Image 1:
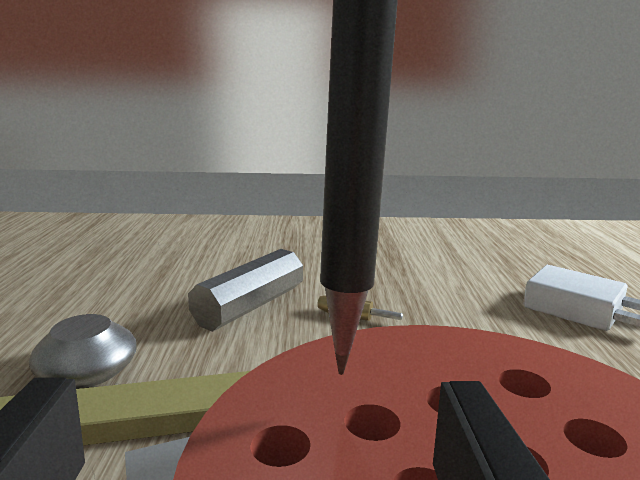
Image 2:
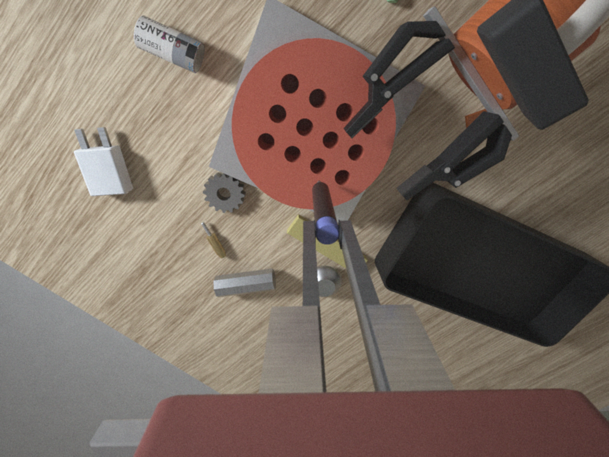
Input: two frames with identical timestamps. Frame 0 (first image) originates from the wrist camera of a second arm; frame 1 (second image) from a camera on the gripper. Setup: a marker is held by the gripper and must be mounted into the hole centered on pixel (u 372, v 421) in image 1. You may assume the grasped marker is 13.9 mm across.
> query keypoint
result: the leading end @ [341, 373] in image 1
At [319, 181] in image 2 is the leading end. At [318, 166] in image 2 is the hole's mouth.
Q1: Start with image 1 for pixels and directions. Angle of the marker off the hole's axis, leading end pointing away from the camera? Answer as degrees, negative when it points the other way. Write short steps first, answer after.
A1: If it were straight, the marker would be seen about 57° from end-on
It's seen about 57° from end-on
Its tail end leans 57 - 57 = 0°
So: 0

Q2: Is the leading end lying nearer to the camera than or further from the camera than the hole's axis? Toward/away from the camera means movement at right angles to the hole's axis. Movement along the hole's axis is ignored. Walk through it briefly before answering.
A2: Image 1: leading end at [341, 373], hole at [372, 421]
Image 2: leading end at [319, 181], hole at [318, 166]
Let g be the gap along the axis, d the offset away from image 1's camera, and s the offset to the right in image 1
s ≈ -9.0 mm
In image 1 it looks 11.6 mm out along the axis: 0.79 g + 0.61 d + 0.02 s = 11.6
In image 2 it looks -2.6 mm across the axis (right is positive): -0.93 d - 0.38 s = -2.6
Solving: g = 9.9 mm, d = 6.5 mm
So: Further

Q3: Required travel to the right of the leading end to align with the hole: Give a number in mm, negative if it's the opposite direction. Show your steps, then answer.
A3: Leading end at [341, 373], hole at [372, 421]
Gap along the axis ≈ 10.0 mm
Pushed straight in, it lands at [340, 404]
Its miss has a component of 33.1 px to the left
Scale that way ≈ 3.7 px/mm
Offset = 33.1 / 3.7 = 8.9 mm
So: 8.9

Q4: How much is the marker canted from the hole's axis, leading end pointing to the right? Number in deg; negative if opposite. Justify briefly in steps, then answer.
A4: Leading end at [341, 373]
50 mm back along its center line: [352, 194]
If it were straight, that would be at [347, 194]
The difference has a component of 5.3 px to the right
At about 4.15 px/mm, that's 5.3 / 4.15 = 1.3 mm
Its tail end leans asin(1.3 / 50) = 1° that way, so its leading end points to the left
So: -1
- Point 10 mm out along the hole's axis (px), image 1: [374, 389]
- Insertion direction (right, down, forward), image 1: [-0.02, 0.95, 0.33]
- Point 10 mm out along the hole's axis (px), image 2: [318, 168]
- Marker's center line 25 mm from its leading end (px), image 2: [320, 189]
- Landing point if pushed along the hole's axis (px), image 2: [318, 177]
